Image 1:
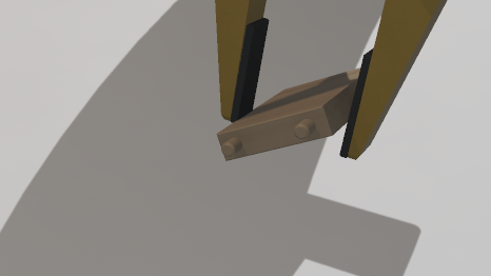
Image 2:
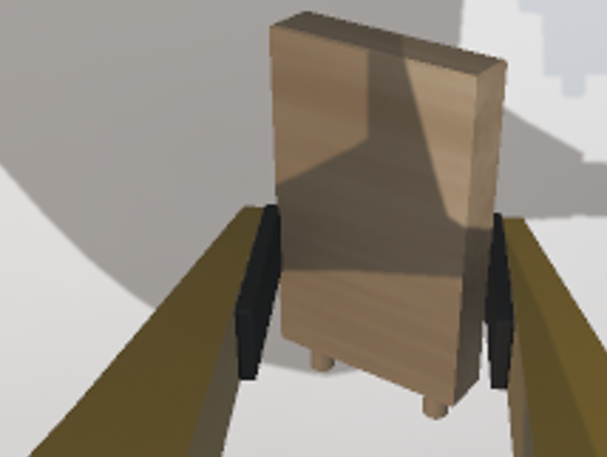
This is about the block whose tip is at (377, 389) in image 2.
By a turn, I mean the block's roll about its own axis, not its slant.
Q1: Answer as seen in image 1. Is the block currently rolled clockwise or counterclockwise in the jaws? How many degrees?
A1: 31 degrees counterclockwise
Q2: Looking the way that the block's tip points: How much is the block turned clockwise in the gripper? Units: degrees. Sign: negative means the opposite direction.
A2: 31
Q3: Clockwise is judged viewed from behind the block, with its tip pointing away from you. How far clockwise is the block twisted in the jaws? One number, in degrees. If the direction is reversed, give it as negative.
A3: 31
